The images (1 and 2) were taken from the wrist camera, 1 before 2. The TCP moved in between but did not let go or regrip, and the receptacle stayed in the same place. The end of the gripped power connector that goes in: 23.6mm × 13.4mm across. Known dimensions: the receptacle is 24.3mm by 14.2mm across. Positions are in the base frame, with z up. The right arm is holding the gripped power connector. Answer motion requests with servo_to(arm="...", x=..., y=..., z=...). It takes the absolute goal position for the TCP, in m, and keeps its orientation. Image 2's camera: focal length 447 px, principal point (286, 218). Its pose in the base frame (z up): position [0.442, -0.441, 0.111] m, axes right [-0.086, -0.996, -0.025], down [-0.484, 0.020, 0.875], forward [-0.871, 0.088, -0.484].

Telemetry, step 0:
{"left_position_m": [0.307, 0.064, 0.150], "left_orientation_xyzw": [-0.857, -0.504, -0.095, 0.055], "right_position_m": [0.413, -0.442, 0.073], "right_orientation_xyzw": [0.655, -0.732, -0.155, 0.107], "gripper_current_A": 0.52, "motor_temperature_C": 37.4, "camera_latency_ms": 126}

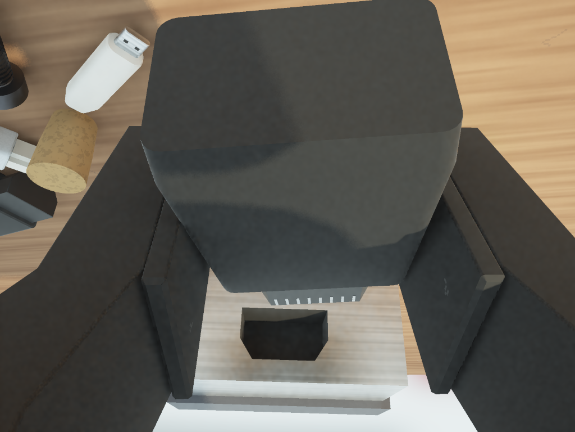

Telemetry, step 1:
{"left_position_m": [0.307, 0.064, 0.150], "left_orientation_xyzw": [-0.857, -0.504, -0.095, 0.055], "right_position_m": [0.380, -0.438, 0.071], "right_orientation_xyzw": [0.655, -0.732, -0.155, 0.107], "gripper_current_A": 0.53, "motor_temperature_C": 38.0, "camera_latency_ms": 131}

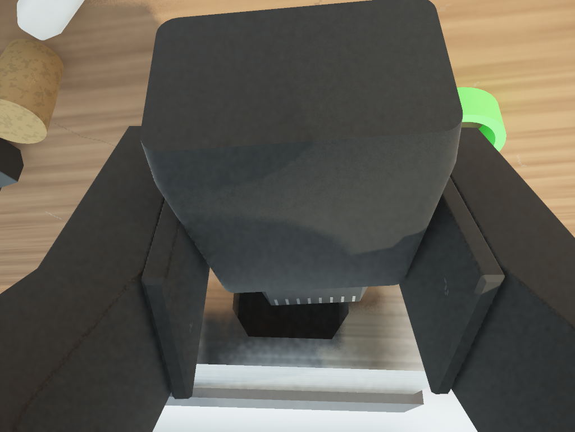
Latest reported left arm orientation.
[-0.857, -0.504, -0.095, 0.055]
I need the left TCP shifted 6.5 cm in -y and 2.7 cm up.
servo_to(arm="left", x=0.307, y=-0.001, z=0.177)
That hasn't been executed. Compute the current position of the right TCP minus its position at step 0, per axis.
[-0.033, 0.004, -0.002]
